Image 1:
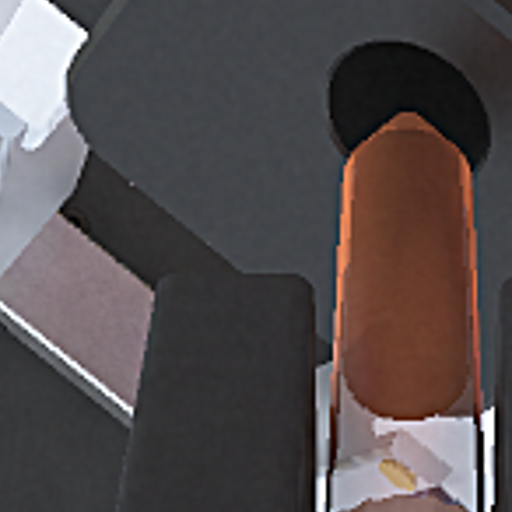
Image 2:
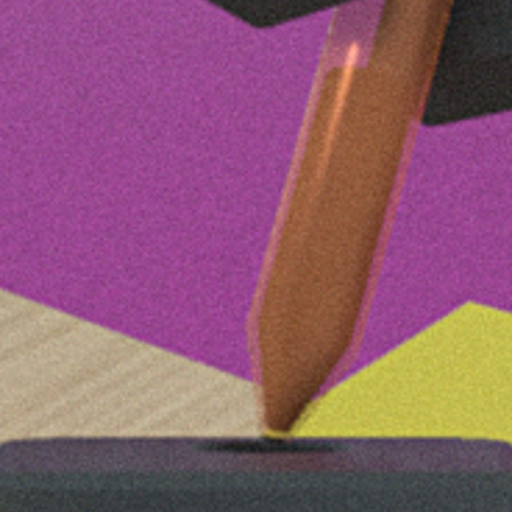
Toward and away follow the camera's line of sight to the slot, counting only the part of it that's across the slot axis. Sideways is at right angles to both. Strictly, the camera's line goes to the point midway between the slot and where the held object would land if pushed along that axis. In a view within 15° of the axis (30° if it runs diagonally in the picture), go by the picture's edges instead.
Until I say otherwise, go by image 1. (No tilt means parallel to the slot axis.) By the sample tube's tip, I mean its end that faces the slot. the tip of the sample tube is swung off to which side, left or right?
left
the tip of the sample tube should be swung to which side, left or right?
right
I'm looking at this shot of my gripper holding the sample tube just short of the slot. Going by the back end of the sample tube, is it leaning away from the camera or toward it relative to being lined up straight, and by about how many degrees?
Toward the camera, 13°
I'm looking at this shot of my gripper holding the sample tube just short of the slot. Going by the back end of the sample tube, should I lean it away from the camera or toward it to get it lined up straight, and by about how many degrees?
Away from the camera, 13°
